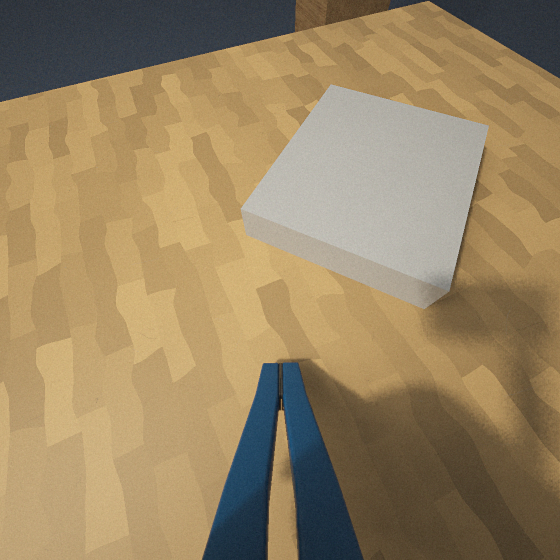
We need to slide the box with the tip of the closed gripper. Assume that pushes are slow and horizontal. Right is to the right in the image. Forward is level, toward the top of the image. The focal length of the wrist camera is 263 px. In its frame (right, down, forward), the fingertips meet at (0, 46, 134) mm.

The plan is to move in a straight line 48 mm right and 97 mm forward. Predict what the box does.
It slides along with almost no turn.
